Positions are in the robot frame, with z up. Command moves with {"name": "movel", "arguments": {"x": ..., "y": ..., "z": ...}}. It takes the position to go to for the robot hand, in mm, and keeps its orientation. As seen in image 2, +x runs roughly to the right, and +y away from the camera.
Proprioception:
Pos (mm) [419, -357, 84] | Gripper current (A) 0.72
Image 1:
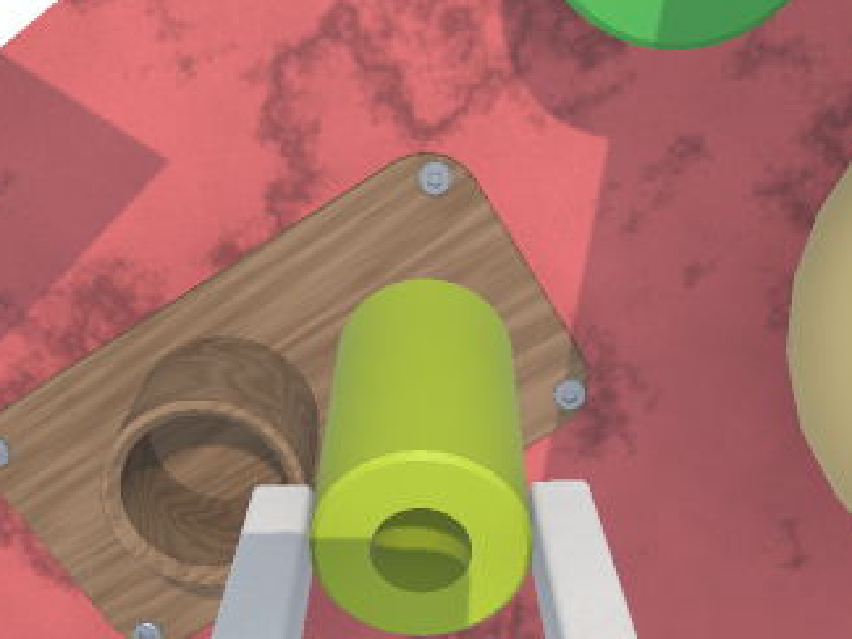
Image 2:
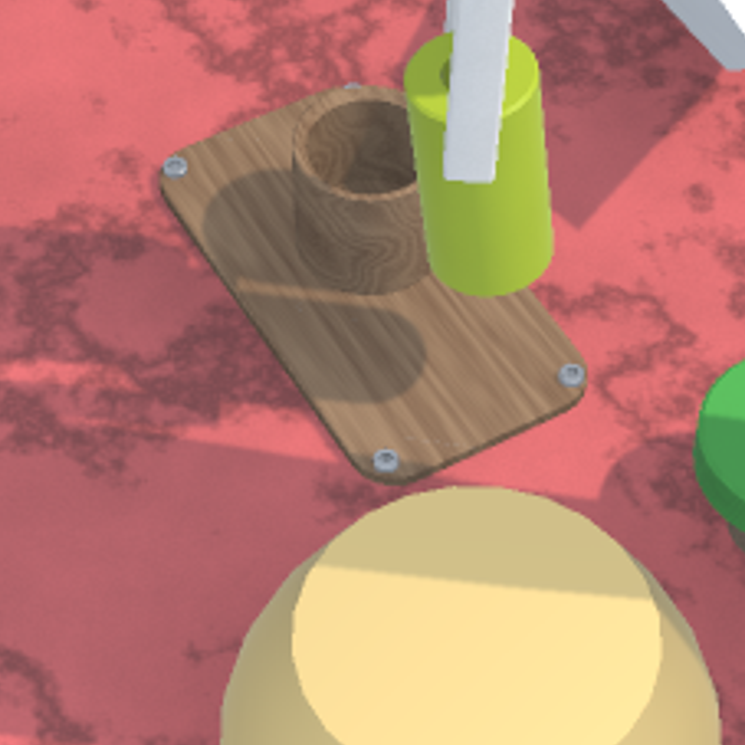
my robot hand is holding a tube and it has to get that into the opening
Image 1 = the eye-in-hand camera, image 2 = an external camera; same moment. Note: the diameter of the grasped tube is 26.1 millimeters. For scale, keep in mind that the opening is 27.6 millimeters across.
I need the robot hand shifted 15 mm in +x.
{"name": "movel", "arguments": {"x": 434, "y": -357, "z": 84}}
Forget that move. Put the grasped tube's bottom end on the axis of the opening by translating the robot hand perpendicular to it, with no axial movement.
{"name": "movel", "arguments": {"x": 397, "y": -318, "z": 84}}
